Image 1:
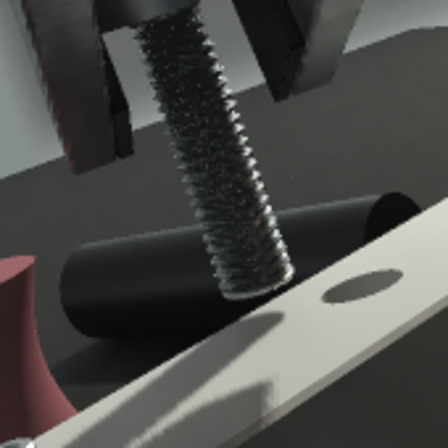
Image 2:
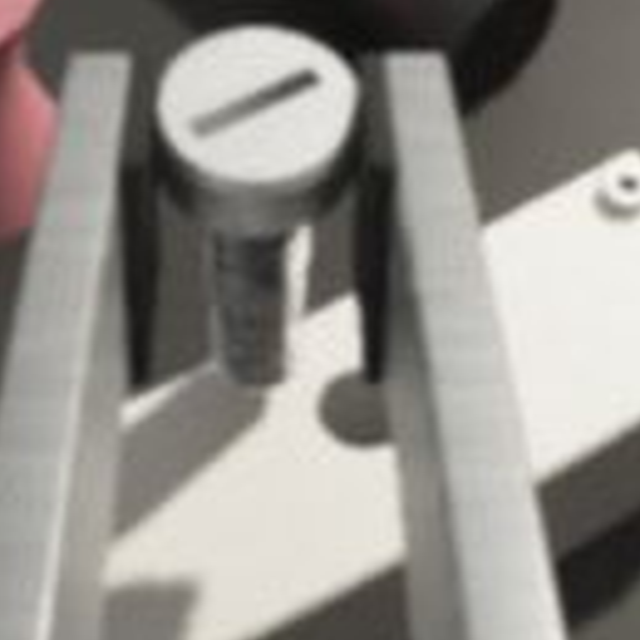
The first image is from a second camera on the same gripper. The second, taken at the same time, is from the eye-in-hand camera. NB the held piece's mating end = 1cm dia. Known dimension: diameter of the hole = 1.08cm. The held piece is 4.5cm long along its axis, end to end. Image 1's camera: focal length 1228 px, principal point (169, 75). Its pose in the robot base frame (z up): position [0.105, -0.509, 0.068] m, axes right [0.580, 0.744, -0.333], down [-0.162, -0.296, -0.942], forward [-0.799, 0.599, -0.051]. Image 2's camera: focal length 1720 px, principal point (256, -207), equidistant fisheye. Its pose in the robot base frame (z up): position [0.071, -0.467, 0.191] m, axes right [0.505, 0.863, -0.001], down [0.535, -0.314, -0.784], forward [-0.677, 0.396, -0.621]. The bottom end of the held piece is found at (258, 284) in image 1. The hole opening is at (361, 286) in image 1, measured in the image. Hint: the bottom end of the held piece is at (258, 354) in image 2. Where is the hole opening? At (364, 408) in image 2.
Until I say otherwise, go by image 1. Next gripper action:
Swing the held piece's tail end 2.7° to the far side, pivoting on its tip. Move the held piece 12.2 mm right and 2.8 mm to the near side. Then push it straight in.
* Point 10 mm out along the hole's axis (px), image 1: (335, 211)
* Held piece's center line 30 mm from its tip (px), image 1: (181, 64)
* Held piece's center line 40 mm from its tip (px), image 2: (256, 133)
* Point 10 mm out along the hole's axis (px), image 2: (369, 359)
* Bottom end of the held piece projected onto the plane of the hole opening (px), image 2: (258, 372)
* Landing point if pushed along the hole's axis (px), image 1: (268, 311)

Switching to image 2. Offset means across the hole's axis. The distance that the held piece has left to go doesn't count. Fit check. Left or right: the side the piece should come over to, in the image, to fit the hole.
Right
